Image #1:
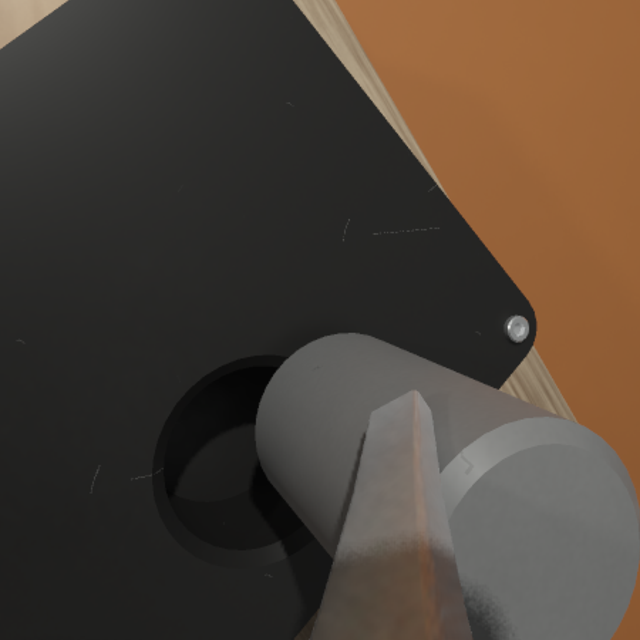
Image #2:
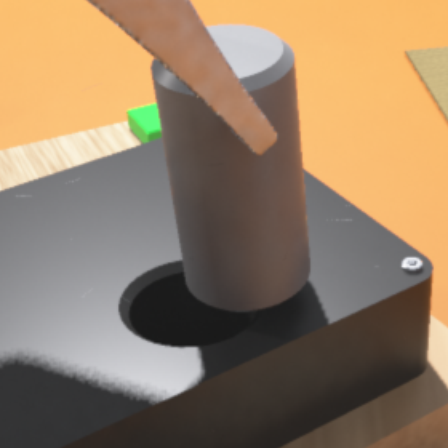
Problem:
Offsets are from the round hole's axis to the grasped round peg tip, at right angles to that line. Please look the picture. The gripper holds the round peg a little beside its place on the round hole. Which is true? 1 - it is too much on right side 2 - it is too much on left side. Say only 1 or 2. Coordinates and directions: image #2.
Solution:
1

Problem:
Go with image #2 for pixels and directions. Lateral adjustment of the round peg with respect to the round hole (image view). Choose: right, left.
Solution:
Left

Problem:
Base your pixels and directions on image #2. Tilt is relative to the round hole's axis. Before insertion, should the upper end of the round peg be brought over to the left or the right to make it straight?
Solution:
right

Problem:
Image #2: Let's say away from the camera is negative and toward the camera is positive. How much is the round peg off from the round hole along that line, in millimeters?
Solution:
-2.8 mm

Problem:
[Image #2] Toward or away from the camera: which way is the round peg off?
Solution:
Away from the camera

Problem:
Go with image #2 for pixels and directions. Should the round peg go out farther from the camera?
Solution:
No

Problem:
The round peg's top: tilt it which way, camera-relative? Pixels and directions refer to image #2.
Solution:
Away from the camera.

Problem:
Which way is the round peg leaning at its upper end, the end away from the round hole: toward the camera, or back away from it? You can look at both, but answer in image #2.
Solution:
Toward the camera

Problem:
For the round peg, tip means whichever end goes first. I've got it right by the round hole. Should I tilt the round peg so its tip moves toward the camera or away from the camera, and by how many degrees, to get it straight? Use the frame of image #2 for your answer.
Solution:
Tip toward the camera, 2°
